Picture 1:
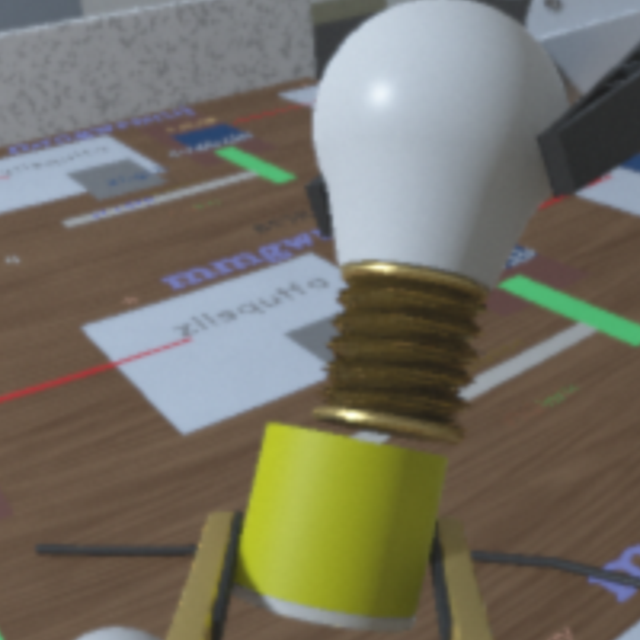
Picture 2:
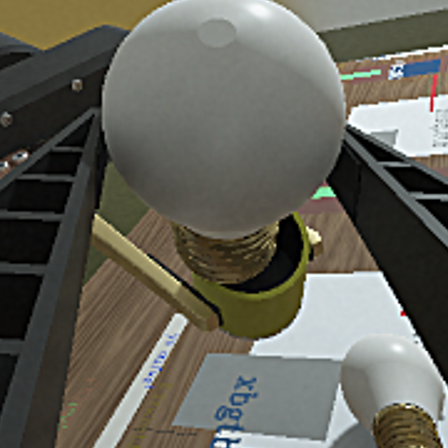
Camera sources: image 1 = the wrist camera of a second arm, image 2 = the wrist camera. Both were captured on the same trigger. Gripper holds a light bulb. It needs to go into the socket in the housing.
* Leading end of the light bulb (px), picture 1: (387, 432)
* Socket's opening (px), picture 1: (357, 442)
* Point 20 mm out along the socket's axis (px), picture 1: (381, 327)
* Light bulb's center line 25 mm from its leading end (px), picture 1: (414, 287)
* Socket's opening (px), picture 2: (247, 240)
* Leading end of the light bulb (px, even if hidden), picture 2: (224, 236)
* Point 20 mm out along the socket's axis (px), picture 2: (246, 202)
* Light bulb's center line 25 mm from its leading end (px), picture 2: (222, 186)
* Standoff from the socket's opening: 2 mm
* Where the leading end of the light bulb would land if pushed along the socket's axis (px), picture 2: (225, 240)
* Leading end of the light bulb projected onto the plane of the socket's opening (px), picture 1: (384, 446)
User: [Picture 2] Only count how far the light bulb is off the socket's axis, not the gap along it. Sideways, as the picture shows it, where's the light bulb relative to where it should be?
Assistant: Too far left
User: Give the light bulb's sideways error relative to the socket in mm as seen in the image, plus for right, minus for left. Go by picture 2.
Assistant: -5 mm
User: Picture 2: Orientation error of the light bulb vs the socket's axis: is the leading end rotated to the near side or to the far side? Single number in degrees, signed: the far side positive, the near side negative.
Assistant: 0
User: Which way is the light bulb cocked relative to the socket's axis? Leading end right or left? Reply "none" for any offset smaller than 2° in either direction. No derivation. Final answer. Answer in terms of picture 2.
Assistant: none
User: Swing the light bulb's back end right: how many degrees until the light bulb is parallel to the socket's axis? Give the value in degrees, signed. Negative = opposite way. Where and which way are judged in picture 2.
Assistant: -1
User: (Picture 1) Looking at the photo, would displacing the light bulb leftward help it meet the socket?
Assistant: Yes
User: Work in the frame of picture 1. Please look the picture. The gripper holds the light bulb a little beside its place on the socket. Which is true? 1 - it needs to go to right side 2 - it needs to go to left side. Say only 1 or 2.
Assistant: 2
